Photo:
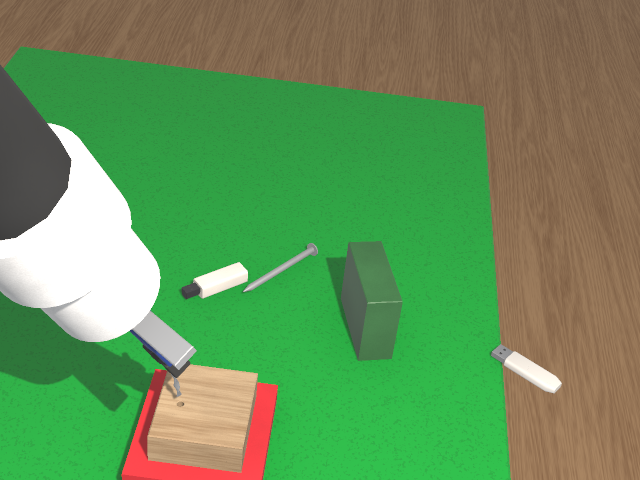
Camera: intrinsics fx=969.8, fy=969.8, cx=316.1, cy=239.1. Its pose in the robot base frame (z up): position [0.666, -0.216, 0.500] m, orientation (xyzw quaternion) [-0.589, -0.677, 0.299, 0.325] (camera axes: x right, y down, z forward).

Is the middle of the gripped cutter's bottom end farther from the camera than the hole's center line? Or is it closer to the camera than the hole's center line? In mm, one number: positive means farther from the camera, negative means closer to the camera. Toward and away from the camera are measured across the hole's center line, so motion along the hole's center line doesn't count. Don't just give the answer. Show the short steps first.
Lower end at [179, 395], hole at [180, 403]
Gap along the axis ≈ 8.3 mm
Pushed straight in, it lands at [179, 404]
Its miss has a component of 0.8 px closer to the camera
Scale that way ≈ 1.19 px/mm
Offset = 0.8 / 1.19 = 0.7 mm
Final answer: -0.7
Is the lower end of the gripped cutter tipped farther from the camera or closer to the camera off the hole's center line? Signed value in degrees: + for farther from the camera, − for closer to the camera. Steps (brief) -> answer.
Lower end at [179, 395]
10 mm back along its center line: [176, 382]
If it were straight, that would be at [179, 384]
The difference has a component of 2.0 px farther from the camera
At about 1.19 px/mm, that's 2.0 / 1.19 = 1.7 mm
Its top leans asin(1.7 / 10) = 10° that way, so its lower end points closer to the camera
Final answer: -10
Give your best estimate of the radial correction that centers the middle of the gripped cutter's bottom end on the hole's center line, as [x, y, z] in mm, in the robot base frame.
[-0.8, 0.6, 0.0]
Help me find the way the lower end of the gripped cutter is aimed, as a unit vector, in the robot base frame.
[0.12, 0.22, -0.97]
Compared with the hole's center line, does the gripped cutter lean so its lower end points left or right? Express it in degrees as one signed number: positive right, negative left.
11
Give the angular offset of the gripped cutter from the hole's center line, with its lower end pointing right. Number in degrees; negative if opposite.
11
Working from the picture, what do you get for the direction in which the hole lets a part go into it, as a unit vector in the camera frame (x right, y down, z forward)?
[-0.09, 0.79, 0.61]
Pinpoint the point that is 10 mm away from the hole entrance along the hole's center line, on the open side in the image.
[180, 392]
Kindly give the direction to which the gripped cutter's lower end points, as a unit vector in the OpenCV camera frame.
[0.12, 0.87, 0.49]
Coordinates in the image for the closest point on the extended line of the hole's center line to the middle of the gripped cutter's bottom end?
[180, 394]
